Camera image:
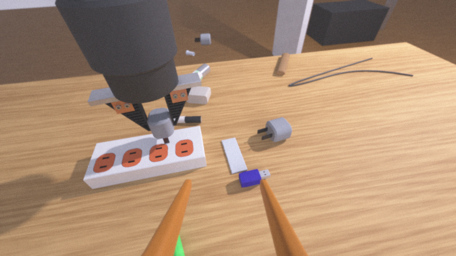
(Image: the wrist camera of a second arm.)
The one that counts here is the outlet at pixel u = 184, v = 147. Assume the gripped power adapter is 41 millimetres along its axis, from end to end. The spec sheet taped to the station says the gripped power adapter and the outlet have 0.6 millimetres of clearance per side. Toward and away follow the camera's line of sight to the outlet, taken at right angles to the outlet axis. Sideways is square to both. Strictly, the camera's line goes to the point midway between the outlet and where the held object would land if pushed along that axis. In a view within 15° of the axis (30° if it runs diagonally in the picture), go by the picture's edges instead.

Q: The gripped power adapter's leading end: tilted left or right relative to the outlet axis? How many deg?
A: 0°
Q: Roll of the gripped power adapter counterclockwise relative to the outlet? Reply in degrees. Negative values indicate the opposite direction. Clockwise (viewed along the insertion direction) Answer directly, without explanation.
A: -1
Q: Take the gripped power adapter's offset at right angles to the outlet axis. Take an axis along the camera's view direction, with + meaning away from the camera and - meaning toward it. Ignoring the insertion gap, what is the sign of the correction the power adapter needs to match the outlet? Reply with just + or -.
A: -
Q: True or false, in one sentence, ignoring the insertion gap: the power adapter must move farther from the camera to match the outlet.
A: False, it must not move farther from the camera.
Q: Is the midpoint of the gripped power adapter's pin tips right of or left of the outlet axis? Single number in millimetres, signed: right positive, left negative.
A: -16
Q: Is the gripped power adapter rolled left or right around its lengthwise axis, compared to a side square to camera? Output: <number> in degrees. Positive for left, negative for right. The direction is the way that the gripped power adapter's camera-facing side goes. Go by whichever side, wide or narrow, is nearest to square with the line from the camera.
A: 16
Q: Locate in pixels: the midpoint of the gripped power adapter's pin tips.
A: (167, 139)
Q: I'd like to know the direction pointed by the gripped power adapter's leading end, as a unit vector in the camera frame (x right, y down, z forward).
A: [0.03, 0.72, 0.69]
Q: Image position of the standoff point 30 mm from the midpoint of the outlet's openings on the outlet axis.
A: (179, 130)
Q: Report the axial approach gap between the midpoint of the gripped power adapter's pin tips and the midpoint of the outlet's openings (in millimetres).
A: 0
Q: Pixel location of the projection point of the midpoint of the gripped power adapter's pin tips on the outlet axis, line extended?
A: (184, 147)
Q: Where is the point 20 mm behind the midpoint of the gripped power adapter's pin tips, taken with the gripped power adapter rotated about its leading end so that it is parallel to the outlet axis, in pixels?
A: (163, 128)
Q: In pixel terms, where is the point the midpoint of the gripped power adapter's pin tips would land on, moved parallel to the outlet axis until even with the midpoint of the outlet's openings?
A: (167, 139)
